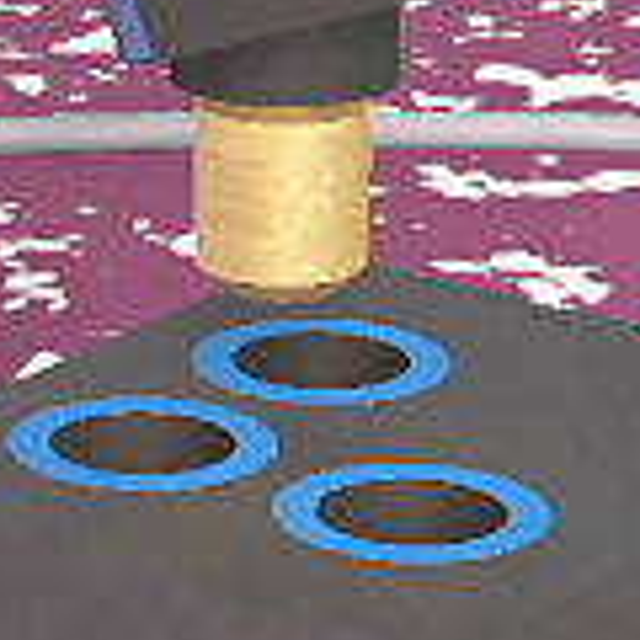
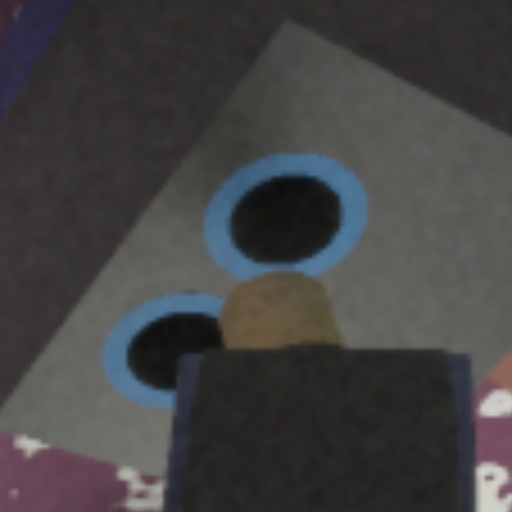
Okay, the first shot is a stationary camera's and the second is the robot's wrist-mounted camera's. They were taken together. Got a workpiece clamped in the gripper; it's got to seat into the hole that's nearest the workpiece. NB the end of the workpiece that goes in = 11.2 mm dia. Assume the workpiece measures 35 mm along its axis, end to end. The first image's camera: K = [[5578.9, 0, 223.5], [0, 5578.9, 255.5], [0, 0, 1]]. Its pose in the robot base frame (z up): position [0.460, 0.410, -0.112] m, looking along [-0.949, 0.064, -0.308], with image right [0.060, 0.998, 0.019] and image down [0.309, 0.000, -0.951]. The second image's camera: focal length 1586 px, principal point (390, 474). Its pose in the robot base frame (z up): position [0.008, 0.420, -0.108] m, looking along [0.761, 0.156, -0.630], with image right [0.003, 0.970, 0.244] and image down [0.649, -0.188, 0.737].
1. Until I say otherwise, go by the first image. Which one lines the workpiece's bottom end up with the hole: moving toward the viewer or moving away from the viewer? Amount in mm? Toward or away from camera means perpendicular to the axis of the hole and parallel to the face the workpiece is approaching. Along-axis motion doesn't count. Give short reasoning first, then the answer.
The first image: tip at (280, 283), hole at (320, 360)
The second image: tip at (271, 301), hole at (286, 220)
Let g be the gap along the axis, d the offset away from the first image's camera, and s the offset to the right in the first image
s ≈ -2.8 mm
In the first image it looks 4.9 mm out along the axis: 0.95 g + 0.33 d = 4.9
In the second image it looks 7.2 mm out along the axis: 0.66 g - 0.73 d + 0.2 s = 7.2
Solving: g = 6.7 mm, d = -4.5 mm
So: Away, 4.5 mm
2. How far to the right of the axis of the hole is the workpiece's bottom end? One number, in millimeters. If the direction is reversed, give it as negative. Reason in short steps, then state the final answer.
Tip at (280, 283), hole at (320, 360)
Gap along the axis ≈ 6.8 mm
Pushed straight in, it lands at (277, 382)
Its miss has a component of 42.3 px to the left
Scale that way ≈ 15.29 px/mm
Offset = 42.3 / 15.29 = 2.8 mm
So: -2.8
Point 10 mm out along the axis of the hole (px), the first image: (324, 215)
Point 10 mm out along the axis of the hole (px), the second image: (307, 285)
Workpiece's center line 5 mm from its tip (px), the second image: (281, 335)
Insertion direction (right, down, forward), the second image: [-0.24, -0.74, 0.63]
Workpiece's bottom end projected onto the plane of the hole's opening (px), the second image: (259, 258)
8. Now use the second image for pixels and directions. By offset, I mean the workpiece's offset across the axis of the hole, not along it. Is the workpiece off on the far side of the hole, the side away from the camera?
Yes
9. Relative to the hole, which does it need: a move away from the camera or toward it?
toward
